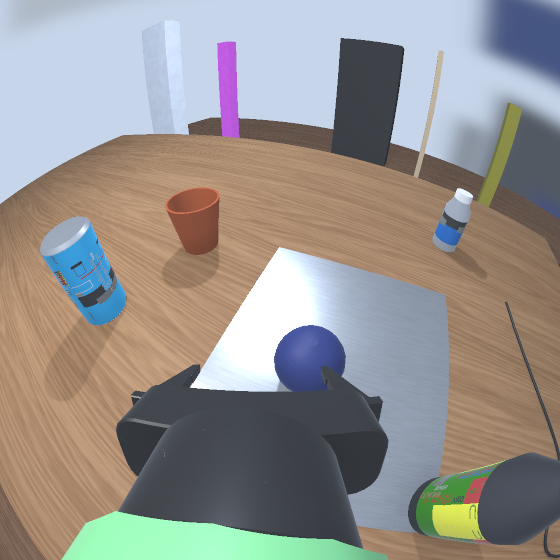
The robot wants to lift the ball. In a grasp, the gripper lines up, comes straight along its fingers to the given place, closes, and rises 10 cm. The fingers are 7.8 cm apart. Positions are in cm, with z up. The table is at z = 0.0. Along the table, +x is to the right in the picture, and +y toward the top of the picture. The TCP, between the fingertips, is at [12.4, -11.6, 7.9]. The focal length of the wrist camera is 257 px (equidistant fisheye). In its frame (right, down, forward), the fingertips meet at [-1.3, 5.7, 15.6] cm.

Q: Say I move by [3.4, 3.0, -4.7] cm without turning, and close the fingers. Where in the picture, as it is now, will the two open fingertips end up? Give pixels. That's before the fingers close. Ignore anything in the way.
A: [258, 361] and [348, 360]

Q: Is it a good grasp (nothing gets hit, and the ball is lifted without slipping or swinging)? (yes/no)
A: yes
